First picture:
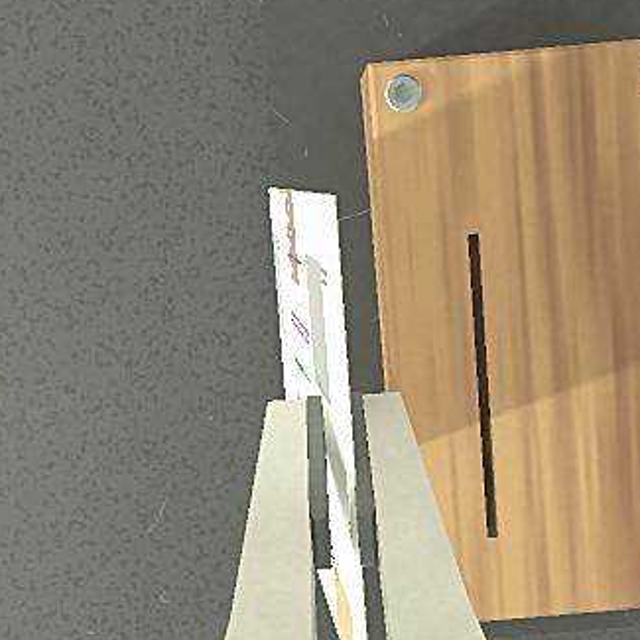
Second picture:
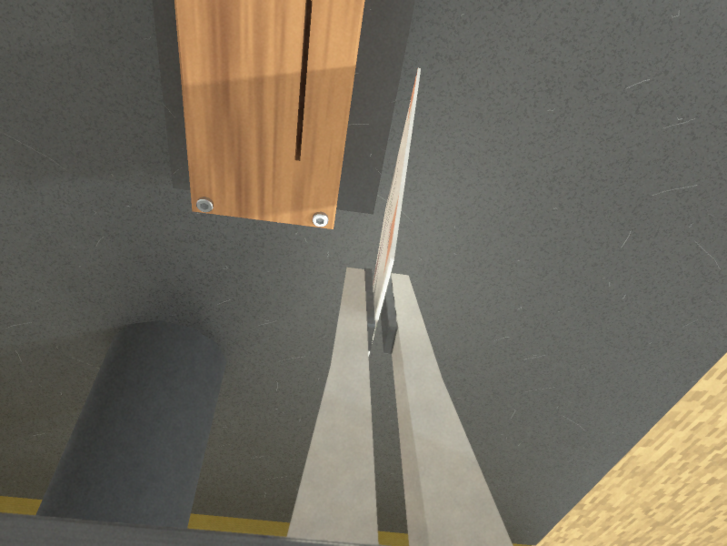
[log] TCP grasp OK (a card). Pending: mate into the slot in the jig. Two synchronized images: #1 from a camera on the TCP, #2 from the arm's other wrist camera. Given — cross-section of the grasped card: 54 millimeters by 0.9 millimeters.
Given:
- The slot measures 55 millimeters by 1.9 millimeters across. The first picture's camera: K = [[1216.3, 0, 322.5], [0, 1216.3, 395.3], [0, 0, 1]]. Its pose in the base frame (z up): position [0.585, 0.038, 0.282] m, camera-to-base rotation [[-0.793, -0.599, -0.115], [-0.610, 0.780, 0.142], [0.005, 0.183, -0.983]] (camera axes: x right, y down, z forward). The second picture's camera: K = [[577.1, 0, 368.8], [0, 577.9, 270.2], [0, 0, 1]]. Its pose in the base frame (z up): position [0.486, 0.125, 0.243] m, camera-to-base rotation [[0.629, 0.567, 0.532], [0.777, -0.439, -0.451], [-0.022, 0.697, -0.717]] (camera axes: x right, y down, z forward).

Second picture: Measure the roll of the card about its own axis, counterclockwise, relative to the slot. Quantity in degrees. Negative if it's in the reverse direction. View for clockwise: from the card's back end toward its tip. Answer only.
-1

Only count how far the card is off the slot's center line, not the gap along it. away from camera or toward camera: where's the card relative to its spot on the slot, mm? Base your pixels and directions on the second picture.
away from camera, 13 mm

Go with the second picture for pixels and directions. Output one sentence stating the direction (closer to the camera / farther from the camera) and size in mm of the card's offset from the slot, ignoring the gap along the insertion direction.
The card is 13 mm farther from the camera.

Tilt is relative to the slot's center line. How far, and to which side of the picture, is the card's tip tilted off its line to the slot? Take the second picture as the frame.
6° to the right

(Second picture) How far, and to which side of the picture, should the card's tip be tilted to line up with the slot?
6° to the left
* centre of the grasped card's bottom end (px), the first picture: [284, 348]
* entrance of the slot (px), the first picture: [483, 389]
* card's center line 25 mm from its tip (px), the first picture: [297, 370]
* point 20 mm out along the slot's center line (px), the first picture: [499, 411]
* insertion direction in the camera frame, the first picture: [0.00, -0.18, 0.98]
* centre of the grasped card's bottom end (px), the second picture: [401, 145]
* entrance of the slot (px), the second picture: [302, 88]
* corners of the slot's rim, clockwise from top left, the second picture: [305, 1], [312, 2], [300, 159], [294, 159]
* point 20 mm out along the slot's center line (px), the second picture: [295, 120]
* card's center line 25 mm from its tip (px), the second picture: [394, 188]
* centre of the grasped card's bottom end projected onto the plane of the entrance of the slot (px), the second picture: [401, 134]
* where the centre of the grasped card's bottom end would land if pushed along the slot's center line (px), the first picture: [285, 342]
